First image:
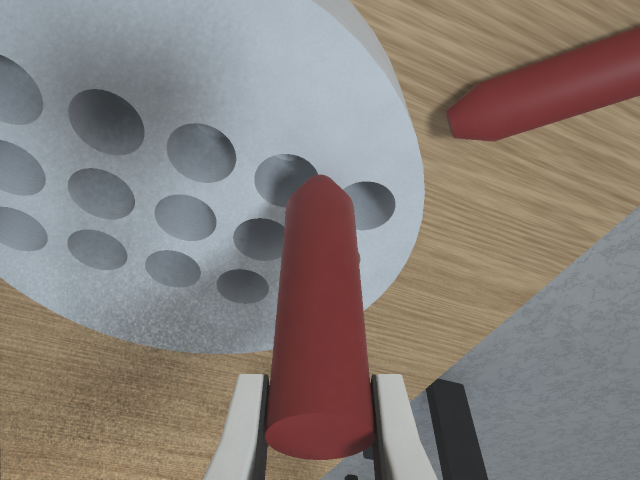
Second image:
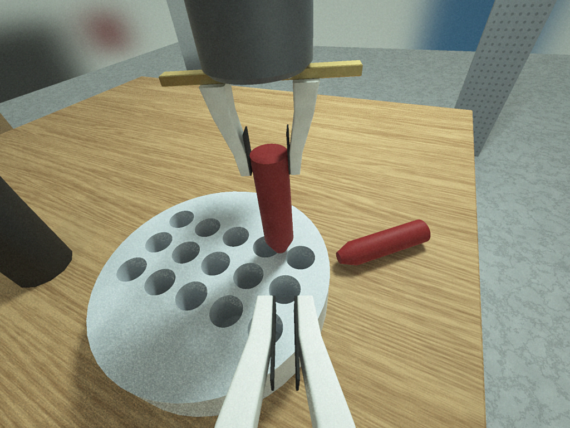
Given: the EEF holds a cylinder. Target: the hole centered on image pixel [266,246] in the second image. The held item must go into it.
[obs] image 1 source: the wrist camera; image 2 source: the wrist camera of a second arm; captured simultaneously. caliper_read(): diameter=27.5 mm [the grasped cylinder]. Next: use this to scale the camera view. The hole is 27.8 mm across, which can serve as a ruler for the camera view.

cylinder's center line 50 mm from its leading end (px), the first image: (320, 272)
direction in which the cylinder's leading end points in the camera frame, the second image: [0.07, 0.72, 0.69]
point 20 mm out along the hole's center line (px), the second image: (264, 232)
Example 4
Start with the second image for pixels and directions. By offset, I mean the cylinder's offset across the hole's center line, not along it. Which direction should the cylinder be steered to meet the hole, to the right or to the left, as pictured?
It should be steered to the left.
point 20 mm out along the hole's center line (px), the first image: (284, 211)
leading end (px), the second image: (280, 248)
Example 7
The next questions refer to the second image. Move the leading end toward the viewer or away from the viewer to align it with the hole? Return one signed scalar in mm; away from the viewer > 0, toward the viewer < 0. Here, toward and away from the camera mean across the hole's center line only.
5.2
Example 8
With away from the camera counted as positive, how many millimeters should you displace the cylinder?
5.2 mm
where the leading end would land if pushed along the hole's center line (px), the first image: (320, 186)
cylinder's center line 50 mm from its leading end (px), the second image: (275, 211)
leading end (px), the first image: (320, 187)
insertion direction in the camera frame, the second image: [0.07, 0.72, 0.69]
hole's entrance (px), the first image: (287, 182)
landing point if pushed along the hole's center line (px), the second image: (280, 248)
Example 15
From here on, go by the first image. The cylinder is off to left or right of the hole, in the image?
Right
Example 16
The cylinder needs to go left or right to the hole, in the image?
Left
